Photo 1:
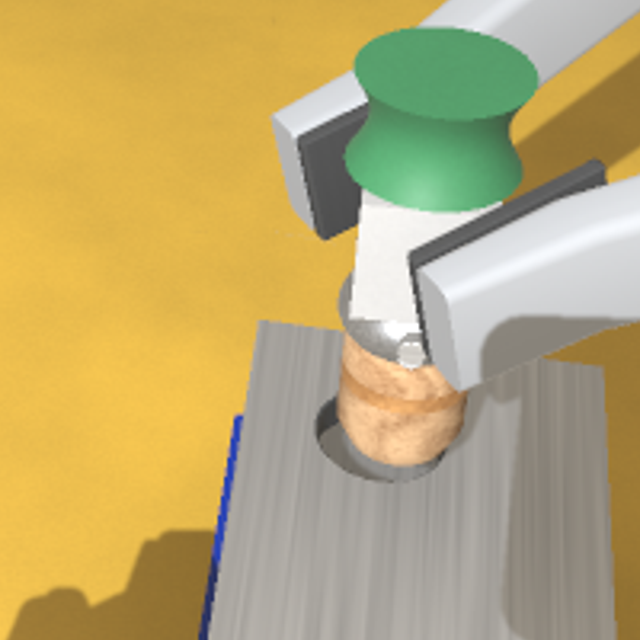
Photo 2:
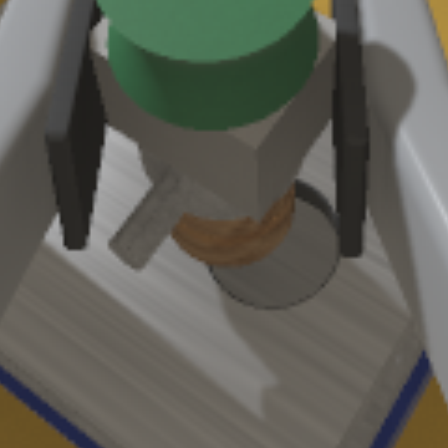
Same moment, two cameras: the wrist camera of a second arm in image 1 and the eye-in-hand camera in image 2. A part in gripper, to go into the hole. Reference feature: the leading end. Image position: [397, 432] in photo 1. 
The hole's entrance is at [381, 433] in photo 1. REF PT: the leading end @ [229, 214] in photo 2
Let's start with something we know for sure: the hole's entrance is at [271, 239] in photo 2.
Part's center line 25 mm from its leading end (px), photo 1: [416, 288]
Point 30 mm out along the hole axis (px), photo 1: [412, 275]
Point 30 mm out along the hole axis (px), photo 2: [246, 135]
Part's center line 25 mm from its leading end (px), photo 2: [220, 124]
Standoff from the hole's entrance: 5.6 mm
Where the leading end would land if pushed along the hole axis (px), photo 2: [234, 231]
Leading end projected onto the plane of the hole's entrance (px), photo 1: [391, 460]
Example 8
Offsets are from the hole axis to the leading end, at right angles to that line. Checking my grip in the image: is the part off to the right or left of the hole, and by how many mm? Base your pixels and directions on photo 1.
Right, 2.2 mm
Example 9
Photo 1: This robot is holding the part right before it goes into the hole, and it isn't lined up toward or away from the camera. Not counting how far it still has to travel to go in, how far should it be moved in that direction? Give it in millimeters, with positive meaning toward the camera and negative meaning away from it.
-4.8 mm
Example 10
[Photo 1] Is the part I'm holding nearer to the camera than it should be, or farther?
It's nearer than it should be.
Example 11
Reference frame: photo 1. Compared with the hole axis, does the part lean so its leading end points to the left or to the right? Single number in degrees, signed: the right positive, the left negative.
3
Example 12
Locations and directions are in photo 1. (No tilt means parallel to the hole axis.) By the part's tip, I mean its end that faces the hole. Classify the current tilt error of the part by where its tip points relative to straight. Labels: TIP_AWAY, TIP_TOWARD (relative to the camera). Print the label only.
TIP_TOWARD
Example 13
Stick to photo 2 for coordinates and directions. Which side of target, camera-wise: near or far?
Far.
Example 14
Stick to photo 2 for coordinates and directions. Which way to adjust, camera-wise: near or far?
Near.
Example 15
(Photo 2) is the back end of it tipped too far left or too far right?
right
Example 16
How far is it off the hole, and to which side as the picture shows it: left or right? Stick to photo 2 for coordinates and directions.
4.6 mm to the left
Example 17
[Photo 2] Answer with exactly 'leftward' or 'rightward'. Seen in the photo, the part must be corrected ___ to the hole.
rightward
